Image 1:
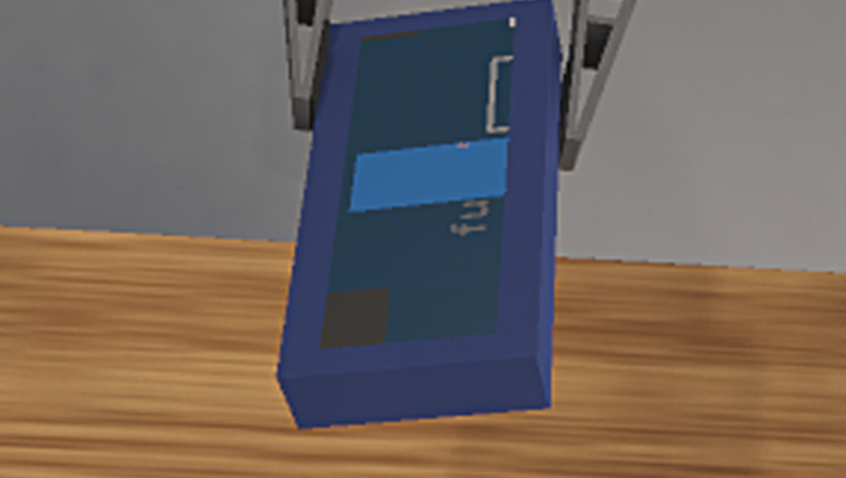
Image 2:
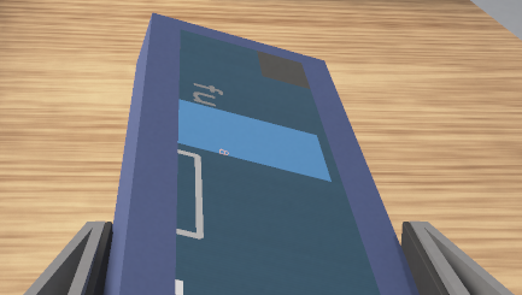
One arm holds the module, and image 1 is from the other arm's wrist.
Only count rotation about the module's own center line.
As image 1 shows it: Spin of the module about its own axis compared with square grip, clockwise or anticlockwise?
anticlockwise

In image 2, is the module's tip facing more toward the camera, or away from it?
away

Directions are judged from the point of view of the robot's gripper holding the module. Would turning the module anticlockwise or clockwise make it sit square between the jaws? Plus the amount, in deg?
17.8° anticlockwise
